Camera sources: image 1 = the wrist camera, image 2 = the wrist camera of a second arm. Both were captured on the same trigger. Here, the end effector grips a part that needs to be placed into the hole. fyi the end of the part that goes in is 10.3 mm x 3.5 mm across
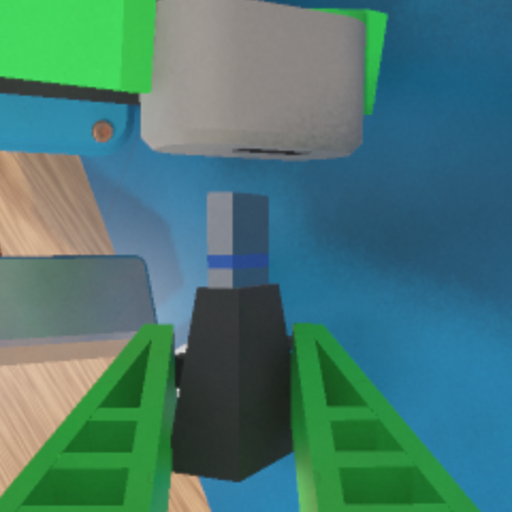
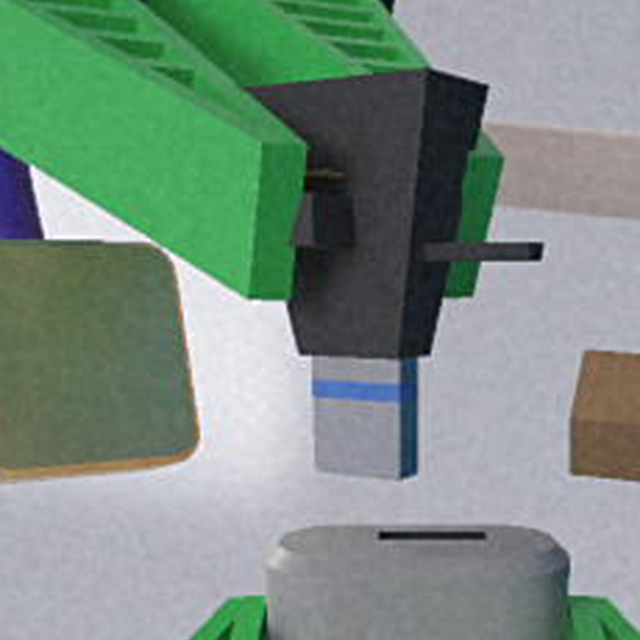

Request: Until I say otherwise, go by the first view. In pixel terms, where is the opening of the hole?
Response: (271, 151)
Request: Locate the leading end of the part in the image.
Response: (239, 194)
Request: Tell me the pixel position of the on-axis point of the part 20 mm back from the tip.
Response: (239, 351)
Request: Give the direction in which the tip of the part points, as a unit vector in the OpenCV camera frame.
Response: [0.00, -0.98, -0.21]
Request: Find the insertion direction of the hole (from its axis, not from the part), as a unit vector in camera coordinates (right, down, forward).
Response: [0.00, -0.98, -0.21]
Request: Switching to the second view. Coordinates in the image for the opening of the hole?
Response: (432, 535)
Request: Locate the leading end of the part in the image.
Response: (366, 473)
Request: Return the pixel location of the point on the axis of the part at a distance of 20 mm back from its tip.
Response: (362, 260)
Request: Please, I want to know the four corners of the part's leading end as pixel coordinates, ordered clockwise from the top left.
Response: (317, 471), (336, 467), (415, 476), (397, 481)
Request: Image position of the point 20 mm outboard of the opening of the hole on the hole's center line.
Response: (433, 325)
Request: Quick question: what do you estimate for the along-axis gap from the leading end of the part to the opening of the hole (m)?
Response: 0.006
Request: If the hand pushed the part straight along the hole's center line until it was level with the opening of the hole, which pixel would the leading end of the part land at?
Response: (367, 529)
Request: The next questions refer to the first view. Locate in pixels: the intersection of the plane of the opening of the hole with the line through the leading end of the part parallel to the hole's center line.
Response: (239, 147)
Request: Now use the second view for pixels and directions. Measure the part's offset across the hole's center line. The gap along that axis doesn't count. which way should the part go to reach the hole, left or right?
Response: right
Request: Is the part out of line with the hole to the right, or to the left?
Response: left
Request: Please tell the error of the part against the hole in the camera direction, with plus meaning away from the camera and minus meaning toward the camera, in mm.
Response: +3 mm
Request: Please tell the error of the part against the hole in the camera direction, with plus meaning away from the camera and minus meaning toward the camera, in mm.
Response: +3 mm
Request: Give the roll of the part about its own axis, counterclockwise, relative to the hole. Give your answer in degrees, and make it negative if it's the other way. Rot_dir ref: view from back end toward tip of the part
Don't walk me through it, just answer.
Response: -32
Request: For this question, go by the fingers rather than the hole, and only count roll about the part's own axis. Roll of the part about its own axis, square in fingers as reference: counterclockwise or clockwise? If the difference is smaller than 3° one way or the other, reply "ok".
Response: counterclockwise
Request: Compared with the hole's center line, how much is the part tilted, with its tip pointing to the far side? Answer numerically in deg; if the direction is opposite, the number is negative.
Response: 0
